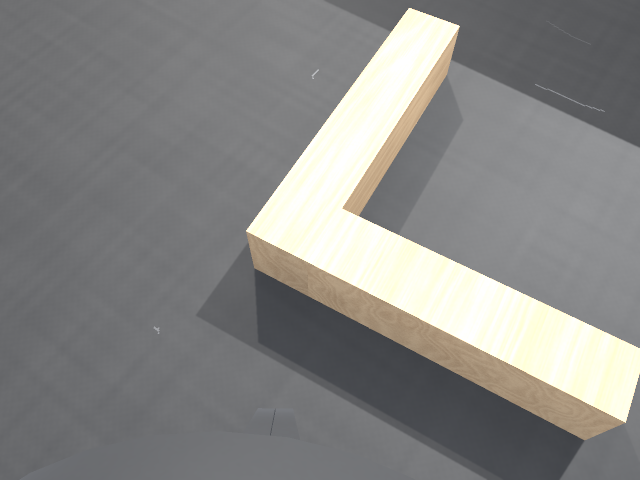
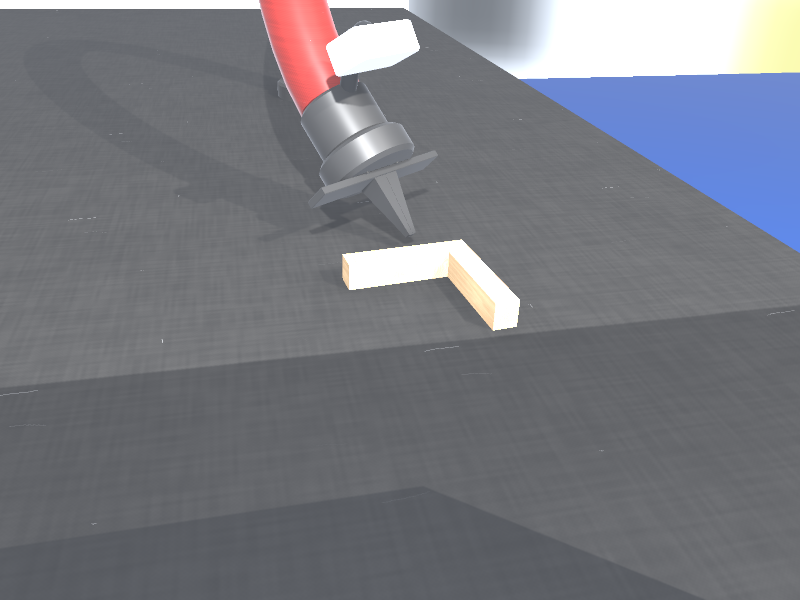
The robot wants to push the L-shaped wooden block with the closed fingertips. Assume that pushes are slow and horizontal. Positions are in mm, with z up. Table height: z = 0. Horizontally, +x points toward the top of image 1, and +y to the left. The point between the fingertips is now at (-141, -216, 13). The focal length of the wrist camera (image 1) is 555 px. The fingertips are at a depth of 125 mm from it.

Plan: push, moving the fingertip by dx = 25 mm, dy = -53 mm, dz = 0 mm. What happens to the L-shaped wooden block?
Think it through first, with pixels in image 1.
The push goes from (275, 416) to (495, 313).
In image 1, it goes mostly right.
The center of mass is at (401, 211). Projected to the push's height, it's at (402, 207).
The push's line passes below the center of mass.
Pushing right, below the center of mass, turns it counterclockwise.
Answer: It slides, and turns counterclockwise by about 15° (seen from above).
